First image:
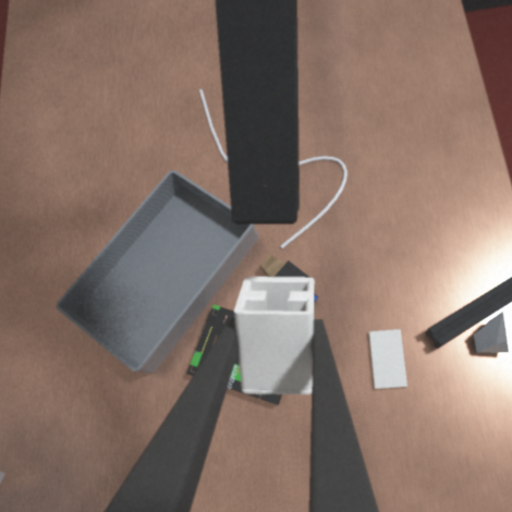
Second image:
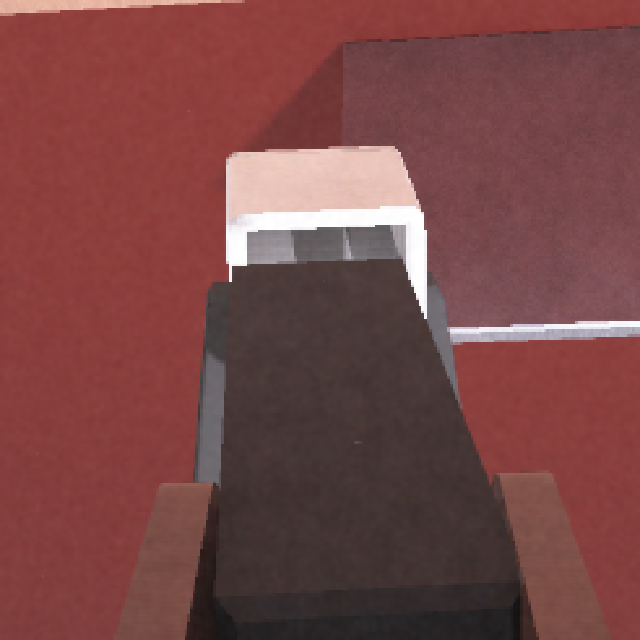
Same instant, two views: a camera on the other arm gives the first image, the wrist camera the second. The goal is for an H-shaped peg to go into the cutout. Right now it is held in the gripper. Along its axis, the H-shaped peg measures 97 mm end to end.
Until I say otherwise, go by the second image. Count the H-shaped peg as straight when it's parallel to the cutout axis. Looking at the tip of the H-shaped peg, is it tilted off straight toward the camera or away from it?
Away
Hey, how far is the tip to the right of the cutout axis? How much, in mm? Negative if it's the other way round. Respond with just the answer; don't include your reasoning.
-1.7
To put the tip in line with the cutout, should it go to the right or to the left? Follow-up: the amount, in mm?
right, 1.7 mm
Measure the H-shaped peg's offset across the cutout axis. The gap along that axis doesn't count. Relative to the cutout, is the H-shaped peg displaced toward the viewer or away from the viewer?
Toward the viewer
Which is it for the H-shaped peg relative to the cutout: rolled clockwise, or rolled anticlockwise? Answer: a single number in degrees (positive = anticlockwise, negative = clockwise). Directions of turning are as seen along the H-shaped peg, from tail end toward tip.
0
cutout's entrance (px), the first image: (276, 294)
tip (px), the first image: (268, 217)
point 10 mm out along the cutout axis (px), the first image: (275, 266)
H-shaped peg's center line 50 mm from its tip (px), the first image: (260, 26)
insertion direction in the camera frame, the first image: [-0.01, 0.87, 0.49]
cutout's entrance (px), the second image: (328, 305)
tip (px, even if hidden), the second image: (319, 342)
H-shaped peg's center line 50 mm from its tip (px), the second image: (340, 488)
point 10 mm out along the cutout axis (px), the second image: (333, 332)
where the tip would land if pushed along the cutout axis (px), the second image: (309, 275)
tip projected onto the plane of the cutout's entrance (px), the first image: (271, 288)
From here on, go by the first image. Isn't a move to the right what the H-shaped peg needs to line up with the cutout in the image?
Yes
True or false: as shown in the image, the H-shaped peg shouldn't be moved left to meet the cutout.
True
